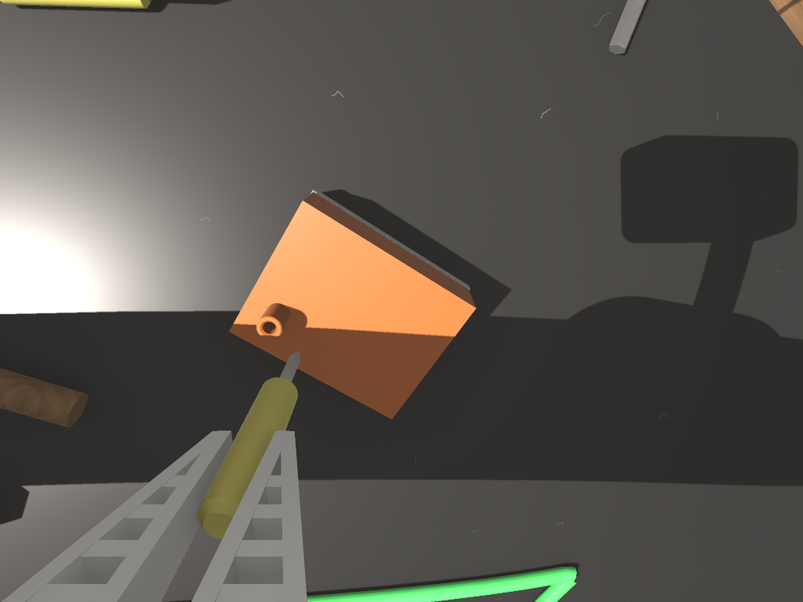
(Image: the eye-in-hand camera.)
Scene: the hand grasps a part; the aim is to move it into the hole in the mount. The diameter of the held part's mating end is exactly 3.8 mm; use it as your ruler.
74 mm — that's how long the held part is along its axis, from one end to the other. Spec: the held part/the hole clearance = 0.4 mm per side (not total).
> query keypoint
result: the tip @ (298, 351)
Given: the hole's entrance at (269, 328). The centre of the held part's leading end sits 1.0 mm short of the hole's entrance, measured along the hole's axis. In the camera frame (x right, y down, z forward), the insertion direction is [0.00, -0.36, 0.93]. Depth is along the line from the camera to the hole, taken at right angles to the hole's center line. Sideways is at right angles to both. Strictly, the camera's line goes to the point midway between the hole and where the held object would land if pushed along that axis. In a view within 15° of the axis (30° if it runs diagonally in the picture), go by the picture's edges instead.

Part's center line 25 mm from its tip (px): (280, 390)
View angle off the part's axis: 30 degrees
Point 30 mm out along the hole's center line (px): (240, 373)
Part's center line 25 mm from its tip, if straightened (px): (280, 390)
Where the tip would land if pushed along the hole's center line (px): (298, 349)

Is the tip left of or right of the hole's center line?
Right

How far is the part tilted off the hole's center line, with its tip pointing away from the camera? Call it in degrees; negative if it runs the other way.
0

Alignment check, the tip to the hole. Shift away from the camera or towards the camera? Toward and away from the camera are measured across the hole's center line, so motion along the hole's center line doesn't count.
Towards

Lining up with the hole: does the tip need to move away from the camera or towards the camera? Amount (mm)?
2.2 mm towards
